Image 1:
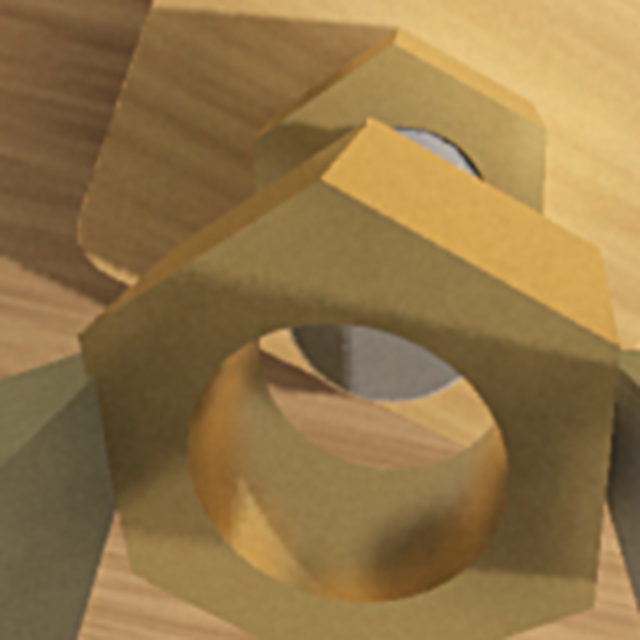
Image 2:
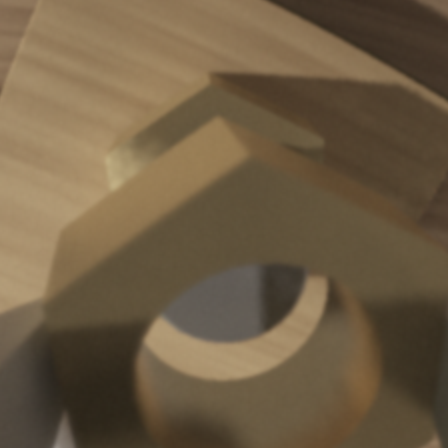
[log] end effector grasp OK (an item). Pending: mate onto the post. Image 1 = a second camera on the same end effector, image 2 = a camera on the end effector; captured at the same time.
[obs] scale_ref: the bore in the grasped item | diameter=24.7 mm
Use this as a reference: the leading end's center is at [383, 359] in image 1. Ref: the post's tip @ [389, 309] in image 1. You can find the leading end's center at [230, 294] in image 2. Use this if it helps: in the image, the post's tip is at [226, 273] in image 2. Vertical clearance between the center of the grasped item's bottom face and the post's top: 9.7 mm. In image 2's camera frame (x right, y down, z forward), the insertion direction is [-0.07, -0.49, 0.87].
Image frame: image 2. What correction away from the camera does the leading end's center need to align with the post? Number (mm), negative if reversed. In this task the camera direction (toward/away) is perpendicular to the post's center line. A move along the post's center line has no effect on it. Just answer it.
1
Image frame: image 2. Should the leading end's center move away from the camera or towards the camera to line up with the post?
Away
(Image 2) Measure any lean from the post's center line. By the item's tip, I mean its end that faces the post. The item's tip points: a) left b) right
a
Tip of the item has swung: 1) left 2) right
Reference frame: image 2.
1
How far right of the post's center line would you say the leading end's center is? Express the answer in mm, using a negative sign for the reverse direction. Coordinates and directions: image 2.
0
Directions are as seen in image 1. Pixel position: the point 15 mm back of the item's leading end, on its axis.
[356, 439]
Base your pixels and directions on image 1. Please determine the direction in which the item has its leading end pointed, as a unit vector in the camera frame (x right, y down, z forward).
[0.17, -0.49, 0.86]
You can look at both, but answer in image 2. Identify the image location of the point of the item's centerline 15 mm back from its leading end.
[252, 354]
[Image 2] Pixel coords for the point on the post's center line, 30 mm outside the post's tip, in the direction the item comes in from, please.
[241, 393]
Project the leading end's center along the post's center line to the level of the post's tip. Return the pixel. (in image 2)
[227, 264]
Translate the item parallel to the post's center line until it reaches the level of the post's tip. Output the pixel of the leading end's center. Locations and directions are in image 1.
[388, 319]
